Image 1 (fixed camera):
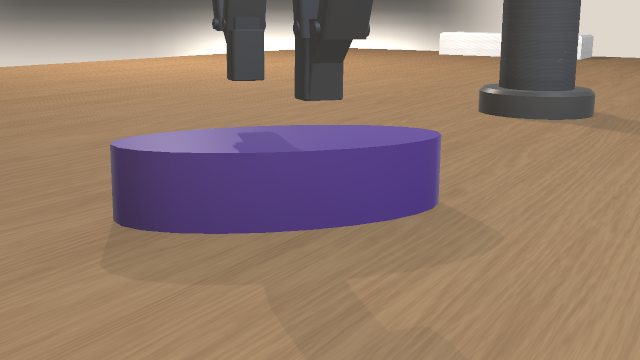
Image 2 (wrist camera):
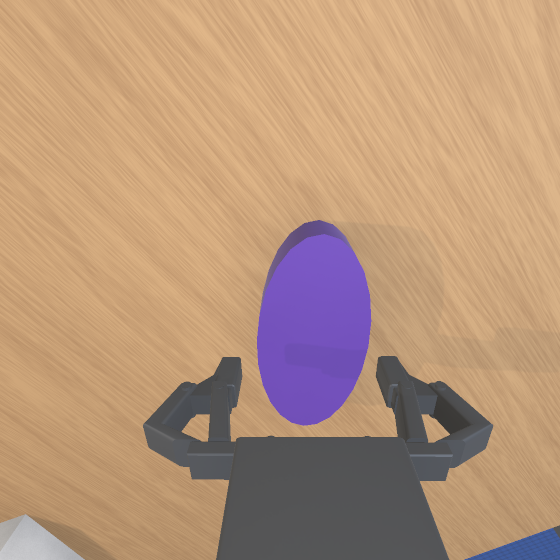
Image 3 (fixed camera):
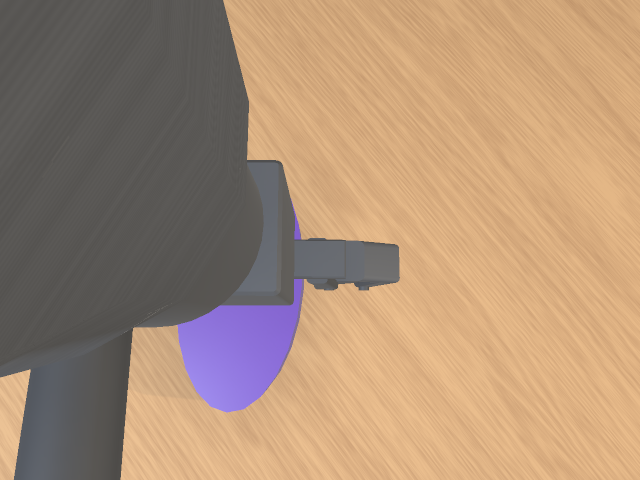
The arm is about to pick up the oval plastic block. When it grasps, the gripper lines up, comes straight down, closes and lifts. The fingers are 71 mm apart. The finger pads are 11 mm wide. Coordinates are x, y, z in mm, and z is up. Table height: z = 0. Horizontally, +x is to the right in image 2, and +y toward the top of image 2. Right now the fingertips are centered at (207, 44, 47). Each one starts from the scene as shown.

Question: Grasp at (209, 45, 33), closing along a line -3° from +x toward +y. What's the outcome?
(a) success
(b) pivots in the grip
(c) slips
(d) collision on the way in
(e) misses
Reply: e

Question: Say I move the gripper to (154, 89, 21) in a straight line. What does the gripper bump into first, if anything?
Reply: The oval plastic block

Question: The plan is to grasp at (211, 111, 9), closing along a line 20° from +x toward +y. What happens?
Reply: It slips out as the fingers close.

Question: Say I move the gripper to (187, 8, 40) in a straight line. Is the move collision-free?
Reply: Yes

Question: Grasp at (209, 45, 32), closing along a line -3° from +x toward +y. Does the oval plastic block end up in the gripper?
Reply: No.

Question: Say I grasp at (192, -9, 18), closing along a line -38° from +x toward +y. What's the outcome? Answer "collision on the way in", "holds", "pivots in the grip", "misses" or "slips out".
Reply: slips out

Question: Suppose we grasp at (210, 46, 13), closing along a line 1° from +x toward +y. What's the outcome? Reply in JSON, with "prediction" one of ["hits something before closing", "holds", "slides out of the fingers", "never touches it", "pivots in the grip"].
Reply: {"prediction": "holds"}

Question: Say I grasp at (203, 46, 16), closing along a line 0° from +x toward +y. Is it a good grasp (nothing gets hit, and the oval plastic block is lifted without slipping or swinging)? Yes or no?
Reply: No

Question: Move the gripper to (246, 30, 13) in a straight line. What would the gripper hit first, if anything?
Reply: The oval plastic block

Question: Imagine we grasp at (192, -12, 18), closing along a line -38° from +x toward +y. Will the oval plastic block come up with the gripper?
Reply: No.

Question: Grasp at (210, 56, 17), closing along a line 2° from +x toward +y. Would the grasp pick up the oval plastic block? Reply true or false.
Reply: true

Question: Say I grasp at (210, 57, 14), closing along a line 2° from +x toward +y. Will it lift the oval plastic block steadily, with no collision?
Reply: Yes

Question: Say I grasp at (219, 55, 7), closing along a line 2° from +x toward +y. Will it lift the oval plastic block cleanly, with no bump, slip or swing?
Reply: No

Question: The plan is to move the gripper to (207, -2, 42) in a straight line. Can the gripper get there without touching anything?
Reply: Yes

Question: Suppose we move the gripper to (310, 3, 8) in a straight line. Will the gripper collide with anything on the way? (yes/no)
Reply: yes
